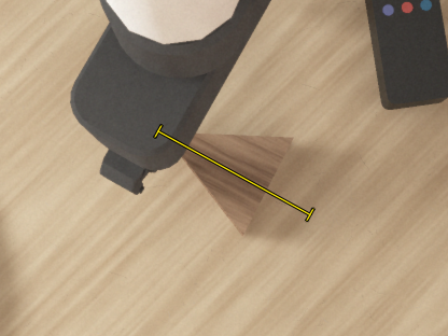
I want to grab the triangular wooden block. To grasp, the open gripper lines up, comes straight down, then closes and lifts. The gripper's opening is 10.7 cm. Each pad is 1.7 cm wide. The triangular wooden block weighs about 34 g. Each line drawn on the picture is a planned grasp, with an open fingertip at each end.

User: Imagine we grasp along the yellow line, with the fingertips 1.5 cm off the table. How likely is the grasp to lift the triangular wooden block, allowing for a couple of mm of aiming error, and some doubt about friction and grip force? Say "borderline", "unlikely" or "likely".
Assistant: likely
